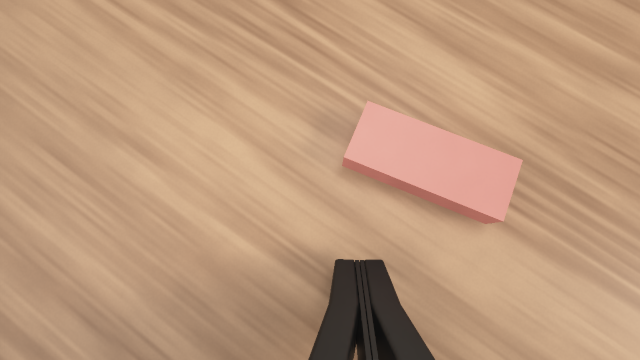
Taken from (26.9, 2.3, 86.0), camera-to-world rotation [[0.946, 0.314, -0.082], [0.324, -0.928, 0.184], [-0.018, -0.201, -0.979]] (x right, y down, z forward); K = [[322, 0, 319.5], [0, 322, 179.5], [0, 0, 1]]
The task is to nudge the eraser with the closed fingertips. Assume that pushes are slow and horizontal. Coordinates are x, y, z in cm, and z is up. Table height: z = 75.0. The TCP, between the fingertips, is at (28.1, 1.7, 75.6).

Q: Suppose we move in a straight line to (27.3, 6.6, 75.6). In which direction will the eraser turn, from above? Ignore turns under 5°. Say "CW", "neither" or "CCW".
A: CW

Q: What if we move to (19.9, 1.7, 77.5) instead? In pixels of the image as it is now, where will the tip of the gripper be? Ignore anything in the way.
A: (75, 185)

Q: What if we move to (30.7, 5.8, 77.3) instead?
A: (500, 171)

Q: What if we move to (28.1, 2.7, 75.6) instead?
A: (367, 249)

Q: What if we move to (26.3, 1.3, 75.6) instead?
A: (298, 273)

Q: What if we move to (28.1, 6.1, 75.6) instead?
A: (398, 148)
